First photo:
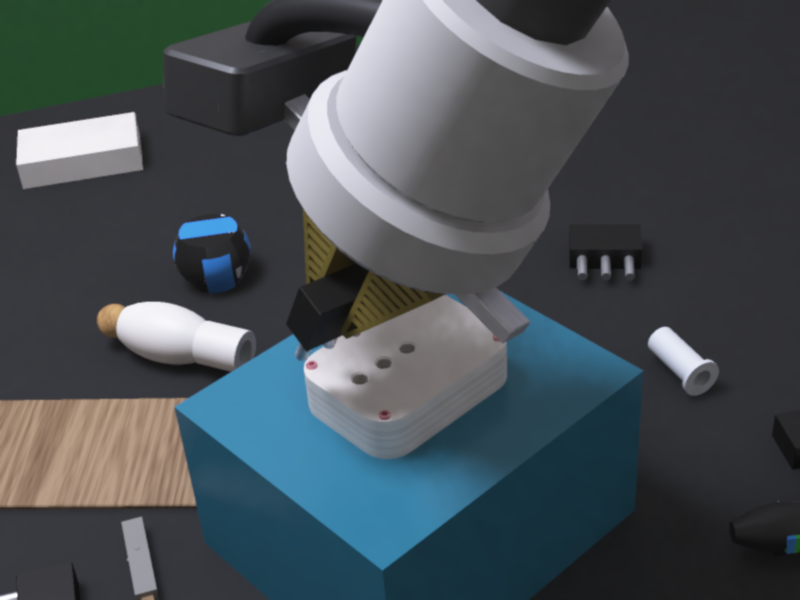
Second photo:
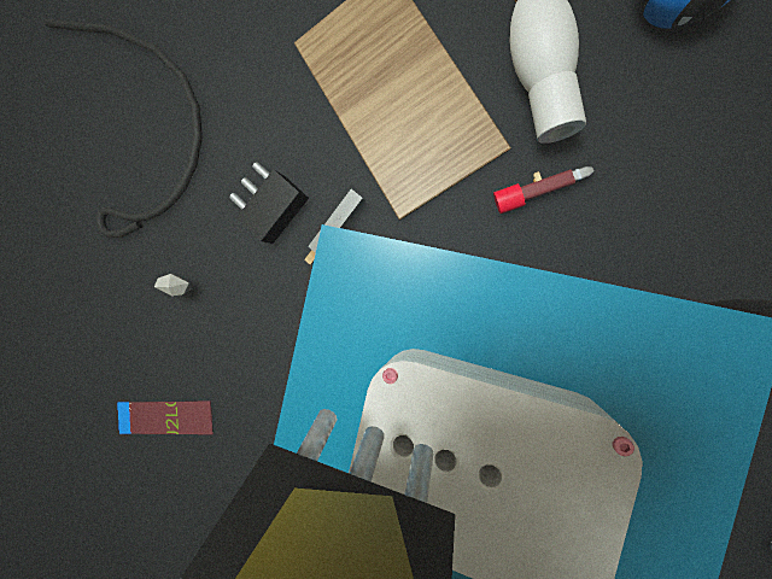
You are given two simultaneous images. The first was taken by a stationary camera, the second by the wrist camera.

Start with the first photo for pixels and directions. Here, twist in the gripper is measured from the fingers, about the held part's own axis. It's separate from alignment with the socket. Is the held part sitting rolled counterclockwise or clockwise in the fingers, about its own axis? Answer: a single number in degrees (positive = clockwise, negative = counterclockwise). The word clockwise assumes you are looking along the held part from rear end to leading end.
7
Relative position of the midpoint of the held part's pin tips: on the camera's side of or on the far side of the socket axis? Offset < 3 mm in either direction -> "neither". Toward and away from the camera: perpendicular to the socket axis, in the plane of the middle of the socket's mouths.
Camera's side
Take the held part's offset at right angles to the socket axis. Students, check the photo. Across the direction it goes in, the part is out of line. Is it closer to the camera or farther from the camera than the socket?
Closer
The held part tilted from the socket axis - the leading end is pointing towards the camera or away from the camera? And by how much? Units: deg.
Away, 17°
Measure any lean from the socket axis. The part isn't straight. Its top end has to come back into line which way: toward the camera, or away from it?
away
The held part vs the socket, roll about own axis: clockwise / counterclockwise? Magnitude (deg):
Clockwise, 5°
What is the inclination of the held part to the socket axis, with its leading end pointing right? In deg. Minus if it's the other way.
-18
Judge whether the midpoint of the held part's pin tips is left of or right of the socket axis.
Left
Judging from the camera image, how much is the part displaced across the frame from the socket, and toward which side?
20 mm toward the left
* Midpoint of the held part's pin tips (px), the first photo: [328, 343]
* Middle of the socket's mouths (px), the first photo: [383, 362]
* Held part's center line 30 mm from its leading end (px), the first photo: [348, 295]
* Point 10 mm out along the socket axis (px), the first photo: [381, 341]
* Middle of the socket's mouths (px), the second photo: [445, 461]
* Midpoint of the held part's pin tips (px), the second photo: [374, 433]
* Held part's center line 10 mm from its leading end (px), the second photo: [362, 471]
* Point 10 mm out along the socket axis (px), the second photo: [442, 483]
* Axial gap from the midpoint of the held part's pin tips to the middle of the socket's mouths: 15 mm
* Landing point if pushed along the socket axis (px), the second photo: [389, 410]
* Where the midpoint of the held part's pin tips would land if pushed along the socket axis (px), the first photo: [332, 375]
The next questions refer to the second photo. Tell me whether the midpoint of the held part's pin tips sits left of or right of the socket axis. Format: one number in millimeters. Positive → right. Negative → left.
-19
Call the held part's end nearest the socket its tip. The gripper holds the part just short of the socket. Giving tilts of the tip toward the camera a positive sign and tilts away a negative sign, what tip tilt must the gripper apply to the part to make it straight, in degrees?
-24°
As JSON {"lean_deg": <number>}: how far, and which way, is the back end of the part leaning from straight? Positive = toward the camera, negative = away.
{"lean_deg": -24}
